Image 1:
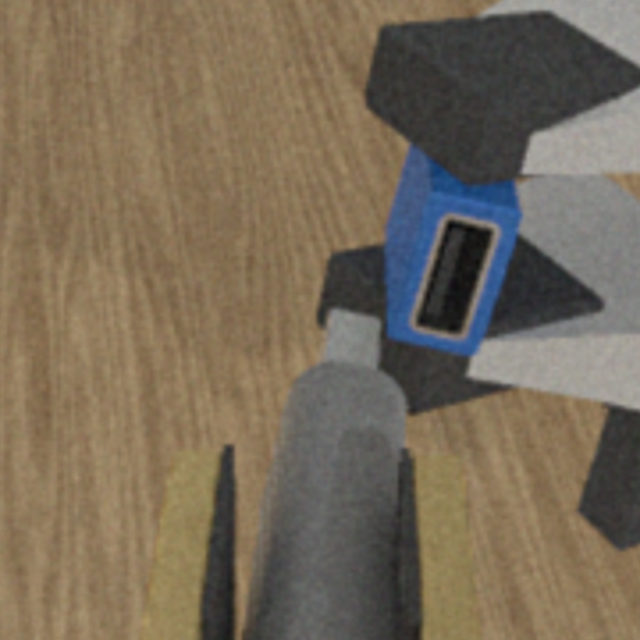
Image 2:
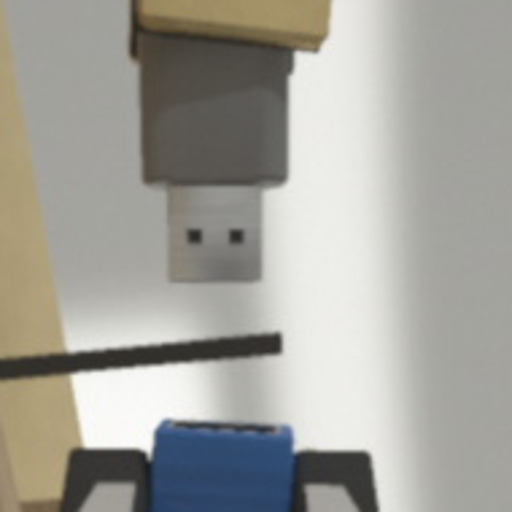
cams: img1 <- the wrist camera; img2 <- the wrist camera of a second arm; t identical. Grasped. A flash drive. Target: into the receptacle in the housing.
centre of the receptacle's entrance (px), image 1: (454, 277)
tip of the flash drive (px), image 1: (340, 367)
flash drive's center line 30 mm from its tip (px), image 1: (319, 606)
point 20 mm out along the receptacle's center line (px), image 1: (465, 387)
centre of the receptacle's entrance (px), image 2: (224, 426)
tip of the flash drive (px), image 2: (216, 282)
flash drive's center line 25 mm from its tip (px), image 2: (214, 75)
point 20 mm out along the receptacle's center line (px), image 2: (233, 258)
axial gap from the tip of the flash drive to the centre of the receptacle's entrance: 17.1 mm
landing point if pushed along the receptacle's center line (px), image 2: (210, 412)
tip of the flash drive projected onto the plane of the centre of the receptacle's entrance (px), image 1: (343, 275)
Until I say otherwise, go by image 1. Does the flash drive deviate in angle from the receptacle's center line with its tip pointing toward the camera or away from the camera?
toward
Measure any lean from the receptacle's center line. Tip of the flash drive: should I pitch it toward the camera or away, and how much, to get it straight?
Away, 3°
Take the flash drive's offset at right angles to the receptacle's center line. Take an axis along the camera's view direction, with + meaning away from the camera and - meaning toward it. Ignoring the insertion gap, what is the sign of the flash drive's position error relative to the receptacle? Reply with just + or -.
-
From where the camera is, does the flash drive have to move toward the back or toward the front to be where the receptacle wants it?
back
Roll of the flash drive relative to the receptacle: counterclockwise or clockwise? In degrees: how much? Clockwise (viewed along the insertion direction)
counterclockwise, 1 degree
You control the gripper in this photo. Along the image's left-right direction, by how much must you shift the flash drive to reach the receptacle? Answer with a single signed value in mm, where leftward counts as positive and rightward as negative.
-10.9 mm
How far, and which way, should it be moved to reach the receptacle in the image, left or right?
10.9 mm right
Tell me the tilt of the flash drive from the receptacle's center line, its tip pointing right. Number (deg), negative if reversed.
2
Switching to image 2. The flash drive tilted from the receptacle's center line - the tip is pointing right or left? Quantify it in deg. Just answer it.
right, 3 degrees
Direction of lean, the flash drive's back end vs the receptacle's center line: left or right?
left
